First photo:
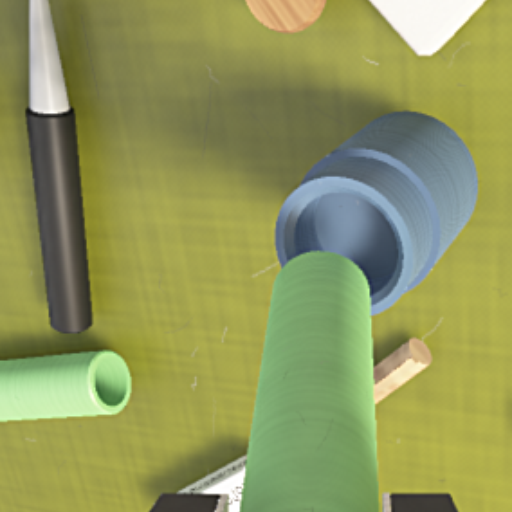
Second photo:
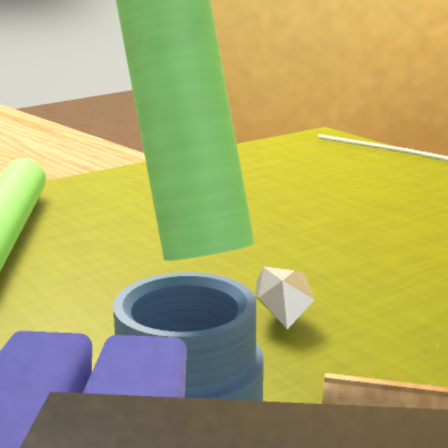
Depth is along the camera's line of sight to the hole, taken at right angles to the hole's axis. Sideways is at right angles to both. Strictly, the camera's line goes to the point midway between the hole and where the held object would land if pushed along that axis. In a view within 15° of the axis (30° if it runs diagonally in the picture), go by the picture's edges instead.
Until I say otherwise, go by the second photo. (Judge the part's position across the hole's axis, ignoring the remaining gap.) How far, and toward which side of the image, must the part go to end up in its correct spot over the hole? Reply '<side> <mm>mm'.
left 6.5mm
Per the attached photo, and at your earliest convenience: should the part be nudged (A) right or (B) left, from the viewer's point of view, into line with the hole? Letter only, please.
B
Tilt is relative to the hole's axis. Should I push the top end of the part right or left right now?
Right
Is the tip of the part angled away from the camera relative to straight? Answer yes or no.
no
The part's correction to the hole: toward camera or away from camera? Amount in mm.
Toward camera, 2.8 mm.
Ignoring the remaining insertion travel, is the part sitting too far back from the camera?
Yes.
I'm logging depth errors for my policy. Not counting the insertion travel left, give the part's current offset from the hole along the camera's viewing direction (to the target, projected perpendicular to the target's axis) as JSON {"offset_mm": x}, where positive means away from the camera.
{"offset_mm": 2.8}
